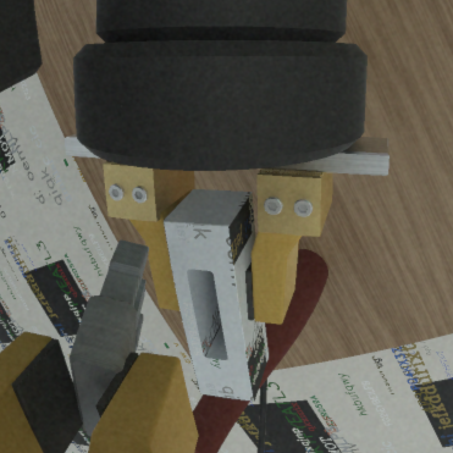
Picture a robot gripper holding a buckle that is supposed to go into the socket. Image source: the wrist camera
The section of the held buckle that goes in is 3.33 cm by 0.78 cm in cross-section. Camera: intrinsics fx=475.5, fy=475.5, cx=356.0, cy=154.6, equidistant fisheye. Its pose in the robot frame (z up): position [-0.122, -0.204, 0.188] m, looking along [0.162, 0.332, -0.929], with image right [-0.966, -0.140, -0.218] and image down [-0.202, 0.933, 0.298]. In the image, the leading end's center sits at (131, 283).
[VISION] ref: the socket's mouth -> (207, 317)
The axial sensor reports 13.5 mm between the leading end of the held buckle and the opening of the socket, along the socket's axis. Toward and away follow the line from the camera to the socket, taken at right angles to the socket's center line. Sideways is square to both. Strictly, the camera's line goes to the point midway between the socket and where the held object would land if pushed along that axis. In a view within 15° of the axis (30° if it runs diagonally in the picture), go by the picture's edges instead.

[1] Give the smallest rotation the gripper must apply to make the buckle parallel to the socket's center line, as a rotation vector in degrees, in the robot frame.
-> [11, 13, 2]
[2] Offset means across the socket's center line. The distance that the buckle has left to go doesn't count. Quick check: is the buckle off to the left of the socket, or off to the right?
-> It's off to the left.
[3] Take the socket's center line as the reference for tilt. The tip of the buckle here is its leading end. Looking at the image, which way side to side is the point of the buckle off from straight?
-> Left
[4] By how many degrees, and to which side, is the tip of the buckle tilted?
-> 16° to the left
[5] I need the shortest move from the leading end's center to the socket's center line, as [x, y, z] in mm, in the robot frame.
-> [-16.8, 16.9, -2.4]
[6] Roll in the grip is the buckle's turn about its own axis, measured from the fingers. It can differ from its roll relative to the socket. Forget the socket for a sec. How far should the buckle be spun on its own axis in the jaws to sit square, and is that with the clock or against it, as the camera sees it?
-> 19 degrees against the clock
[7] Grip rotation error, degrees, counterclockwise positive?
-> -19°
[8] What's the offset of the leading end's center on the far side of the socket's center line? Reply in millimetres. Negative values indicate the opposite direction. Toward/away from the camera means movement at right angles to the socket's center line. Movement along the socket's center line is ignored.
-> -6.7
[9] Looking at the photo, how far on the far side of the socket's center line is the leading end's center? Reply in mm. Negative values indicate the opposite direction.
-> -6.7
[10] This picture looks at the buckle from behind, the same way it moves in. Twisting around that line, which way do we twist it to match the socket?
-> Counterclockwise.
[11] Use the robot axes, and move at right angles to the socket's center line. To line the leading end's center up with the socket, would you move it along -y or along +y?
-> +y
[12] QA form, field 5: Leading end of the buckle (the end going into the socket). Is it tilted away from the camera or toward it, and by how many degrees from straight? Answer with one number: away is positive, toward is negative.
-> -4°
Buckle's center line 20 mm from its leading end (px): (114, 343)
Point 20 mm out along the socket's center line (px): (184, 361)
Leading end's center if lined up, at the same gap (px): (192, 346)
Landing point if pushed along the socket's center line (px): (152, 258)
